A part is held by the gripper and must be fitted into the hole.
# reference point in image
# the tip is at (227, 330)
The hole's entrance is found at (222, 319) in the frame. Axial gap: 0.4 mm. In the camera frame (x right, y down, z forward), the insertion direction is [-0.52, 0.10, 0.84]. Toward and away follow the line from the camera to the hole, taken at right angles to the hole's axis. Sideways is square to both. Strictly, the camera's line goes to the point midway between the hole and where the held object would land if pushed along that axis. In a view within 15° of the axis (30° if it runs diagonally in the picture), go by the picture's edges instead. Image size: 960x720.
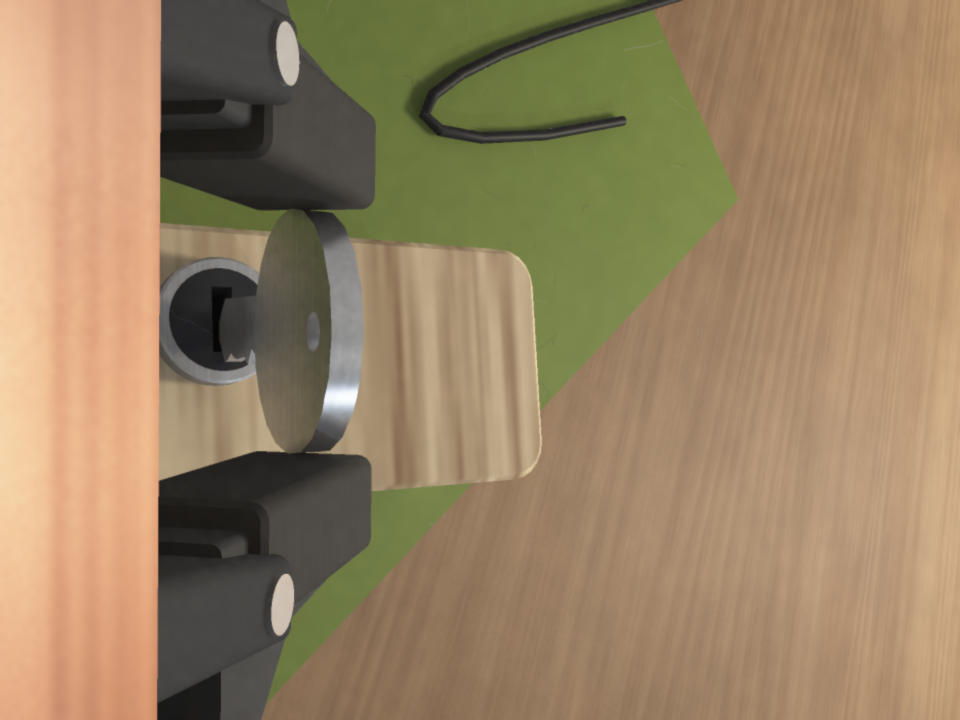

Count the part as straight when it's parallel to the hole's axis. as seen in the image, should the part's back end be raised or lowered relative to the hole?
it should be raised.

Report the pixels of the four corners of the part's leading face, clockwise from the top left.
(219, 321), (235, 321), (235, 339), (219, 339)

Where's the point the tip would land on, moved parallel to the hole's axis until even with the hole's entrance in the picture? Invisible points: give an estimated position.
(227, 330)

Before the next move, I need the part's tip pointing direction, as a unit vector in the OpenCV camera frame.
[-0.50, -0.03, 0.87]

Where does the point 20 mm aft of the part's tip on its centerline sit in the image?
(269, 331)

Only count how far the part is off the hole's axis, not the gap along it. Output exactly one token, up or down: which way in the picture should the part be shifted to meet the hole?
up

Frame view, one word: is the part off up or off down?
down

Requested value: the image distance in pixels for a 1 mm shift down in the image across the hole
7.2

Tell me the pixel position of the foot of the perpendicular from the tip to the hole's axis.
(223, 319)

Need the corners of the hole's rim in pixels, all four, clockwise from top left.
(211, 286), (231, 287), (233, 352), (213, 352)

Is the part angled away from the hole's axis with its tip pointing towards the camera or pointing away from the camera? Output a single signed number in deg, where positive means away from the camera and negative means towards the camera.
5

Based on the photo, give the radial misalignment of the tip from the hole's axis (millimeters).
1.7
